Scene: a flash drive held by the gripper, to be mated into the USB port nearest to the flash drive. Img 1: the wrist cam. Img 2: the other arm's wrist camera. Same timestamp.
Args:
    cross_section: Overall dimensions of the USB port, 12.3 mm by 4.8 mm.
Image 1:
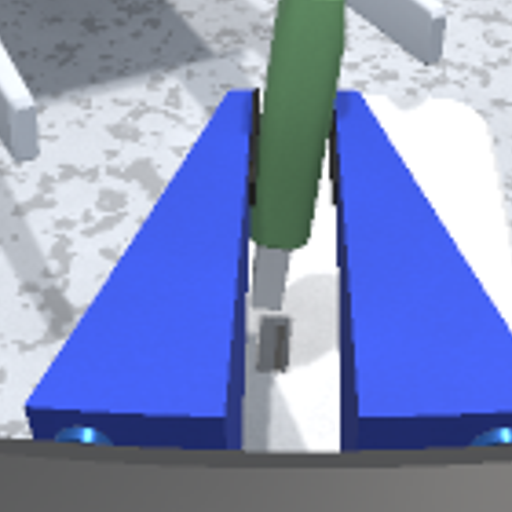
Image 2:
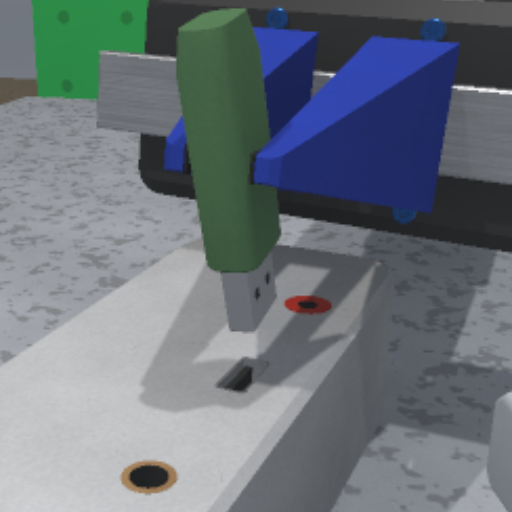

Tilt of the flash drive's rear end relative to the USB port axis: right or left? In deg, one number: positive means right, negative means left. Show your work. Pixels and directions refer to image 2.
Lower end at [253, 314]
30 mm back along its center line: [230, 147]
If it were straight, that would be at [258, 139]
The difference has a component of 27.9 px left
At about 6.45 px/mm, that's 27.9 / 6.45 = 4.3 mm
Its rear end leans asin(4.3 / 30) = 8° that way, so its lower end points right
Final answer: -8
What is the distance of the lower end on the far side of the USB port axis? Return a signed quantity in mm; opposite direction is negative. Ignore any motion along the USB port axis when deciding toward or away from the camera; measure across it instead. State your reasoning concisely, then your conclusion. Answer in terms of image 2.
Image 2: lower end at [253, 314], USB port at [243, 374]
Image 1: lower end at [265, 287], USB port at [274, 343]
Let g be the gap along the axis, d the offset away from image 2's camera, and s the offset to the right in image 2
s ≈ 1.5 mm
In image 2 it looks 10.2 mm out along the axis: 0.89 g + 0.46 d = 10.2
In image 1 it looks 8.5 mm out along the axis: 0.68 g - 0.68 d - 0.26 s = 8.5
Solving: g = 12.0 mm, d = -1.1 mm
Final answer: -1.1
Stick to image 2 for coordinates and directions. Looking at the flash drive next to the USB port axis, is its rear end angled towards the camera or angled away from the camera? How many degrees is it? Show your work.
If it were straight, the flash drive would be seen about 66° from end-on
It's seen about 60° from end-on
Its rear end leans 66 - 60 = 6° towards the camera, so its lower end points away from the camera
Final answer: Towards, 6°
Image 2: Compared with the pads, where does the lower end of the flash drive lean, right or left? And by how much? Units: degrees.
Right, 8°
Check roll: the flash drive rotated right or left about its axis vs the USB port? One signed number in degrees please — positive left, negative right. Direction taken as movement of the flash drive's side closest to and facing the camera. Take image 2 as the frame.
-2
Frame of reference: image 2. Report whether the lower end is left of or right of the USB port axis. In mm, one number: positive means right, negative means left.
+1.5
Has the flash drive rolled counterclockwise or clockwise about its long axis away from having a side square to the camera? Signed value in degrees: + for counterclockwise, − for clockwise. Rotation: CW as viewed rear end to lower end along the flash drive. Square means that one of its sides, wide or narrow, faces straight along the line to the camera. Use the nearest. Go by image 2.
-24
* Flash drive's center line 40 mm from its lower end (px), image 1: [306, 47]
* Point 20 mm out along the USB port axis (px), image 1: [279, 251]
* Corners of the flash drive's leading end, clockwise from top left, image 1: [251, 264], [280, 267], [280, 312], [250, 308]
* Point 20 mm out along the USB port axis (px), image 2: [246, 268]
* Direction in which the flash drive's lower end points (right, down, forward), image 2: [0.17, 0.87, 0.46]
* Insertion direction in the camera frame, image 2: [0.02, 0.93, 0.37]
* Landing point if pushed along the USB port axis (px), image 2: [252, 377]
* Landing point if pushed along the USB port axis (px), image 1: [263, 341]
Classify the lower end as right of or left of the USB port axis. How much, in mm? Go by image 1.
Left, 1.7 mm
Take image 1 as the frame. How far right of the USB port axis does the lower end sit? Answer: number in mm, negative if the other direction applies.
-1.7
